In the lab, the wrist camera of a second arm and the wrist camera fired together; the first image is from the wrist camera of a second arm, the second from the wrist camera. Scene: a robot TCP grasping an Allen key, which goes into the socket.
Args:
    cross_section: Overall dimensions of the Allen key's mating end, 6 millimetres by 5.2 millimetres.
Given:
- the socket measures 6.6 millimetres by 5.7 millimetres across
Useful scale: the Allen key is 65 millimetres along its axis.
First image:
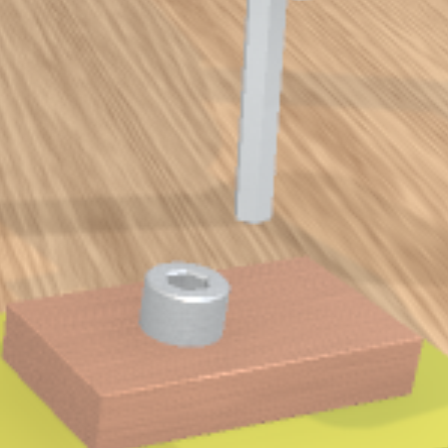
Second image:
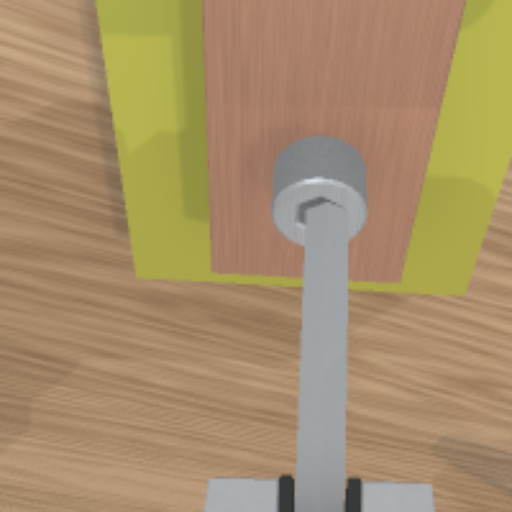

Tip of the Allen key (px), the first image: (252, 216)
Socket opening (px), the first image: (187, 279)
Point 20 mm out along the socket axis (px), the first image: (205, 160)
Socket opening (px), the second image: (319, 216)
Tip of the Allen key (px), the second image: (327, 215)
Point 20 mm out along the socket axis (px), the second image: (318, 334)
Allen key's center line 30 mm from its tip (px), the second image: (321, 438)
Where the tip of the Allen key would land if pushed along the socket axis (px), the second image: (327, 159)
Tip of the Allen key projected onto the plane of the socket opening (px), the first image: (243, 272)
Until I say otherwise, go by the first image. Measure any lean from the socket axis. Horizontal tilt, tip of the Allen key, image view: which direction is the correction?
Left
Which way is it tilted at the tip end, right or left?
right
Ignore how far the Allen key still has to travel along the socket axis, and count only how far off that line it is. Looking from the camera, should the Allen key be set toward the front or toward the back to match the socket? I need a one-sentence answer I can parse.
It should be set toward the front.
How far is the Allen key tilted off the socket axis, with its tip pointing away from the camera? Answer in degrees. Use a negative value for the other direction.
3
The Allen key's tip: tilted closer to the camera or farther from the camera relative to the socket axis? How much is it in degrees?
Farther, 3°
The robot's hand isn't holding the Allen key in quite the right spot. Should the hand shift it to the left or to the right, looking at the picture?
It should shift it to the left.
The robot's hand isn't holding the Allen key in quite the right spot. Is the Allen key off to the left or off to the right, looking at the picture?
It's off to the right.
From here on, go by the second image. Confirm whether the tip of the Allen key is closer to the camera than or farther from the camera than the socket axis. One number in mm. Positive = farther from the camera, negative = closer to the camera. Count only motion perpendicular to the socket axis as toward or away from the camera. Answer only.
-10
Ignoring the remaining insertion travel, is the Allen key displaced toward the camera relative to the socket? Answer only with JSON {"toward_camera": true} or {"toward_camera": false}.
{"toward_camera": true}
